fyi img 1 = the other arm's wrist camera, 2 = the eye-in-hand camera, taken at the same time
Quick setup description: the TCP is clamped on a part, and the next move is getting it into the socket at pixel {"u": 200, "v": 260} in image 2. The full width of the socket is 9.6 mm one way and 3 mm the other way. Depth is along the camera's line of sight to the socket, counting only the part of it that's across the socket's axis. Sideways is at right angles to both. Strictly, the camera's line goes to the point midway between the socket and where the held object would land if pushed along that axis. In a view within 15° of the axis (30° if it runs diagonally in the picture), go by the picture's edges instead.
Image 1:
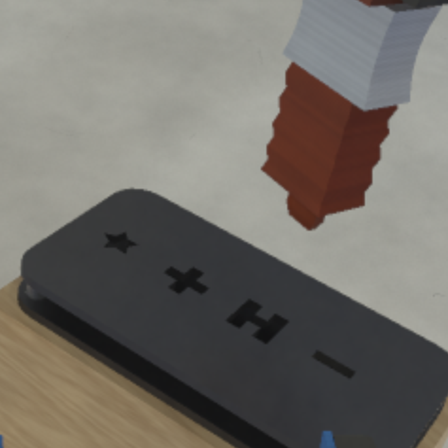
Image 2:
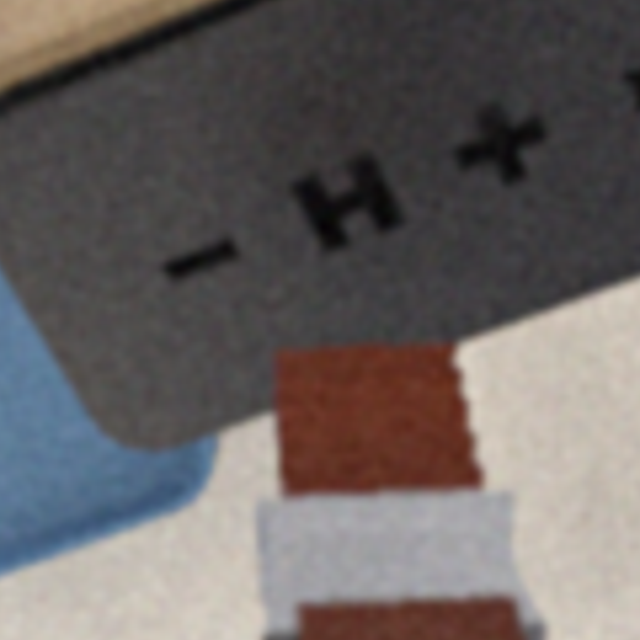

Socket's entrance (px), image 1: [333, 364]
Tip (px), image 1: [301, 221]
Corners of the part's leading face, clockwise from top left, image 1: [288, 214], [295, 212], [315, 229], [308, 231]
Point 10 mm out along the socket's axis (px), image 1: [347, 330]
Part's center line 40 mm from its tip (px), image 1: [354, 43]
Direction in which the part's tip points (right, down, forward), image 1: [-0.13, 0.79, 0.60]
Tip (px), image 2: [359, 352]
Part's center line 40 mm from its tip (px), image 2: [391, 591]
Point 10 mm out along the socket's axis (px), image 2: [196, 303]
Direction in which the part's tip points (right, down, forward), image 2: [-0.05, -0.55, 0.83]
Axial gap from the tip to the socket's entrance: 26 mm
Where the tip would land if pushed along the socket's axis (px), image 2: [353, 236]
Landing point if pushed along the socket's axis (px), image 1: [270, 314]
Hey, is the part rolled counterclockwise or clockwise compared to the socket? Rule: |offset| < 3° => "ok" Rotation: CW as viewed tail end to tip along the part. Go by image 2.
Clockwise
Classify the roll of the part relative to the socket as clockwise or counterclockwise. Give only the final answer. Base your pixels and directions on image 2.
Clockwise
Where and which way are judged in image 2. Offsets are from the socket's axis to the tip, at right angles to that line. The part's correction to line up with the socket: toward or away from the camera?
Away
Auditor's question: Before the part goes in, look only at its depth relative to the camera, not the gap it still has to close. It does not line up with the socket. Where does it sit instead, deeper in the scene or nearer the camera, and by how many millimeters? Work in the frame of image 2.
Nearer the camera, 4 mm
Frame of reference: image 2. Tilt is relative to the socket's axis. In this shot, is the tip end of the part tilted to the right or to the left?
It's tilted to the left.
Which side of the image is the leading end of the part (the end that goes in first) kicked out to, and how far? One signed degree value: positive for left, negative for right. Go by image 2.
3°
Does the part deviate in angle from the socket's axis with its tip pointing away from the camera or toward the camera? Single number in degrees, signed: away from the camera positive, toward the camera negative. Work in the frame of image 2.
0
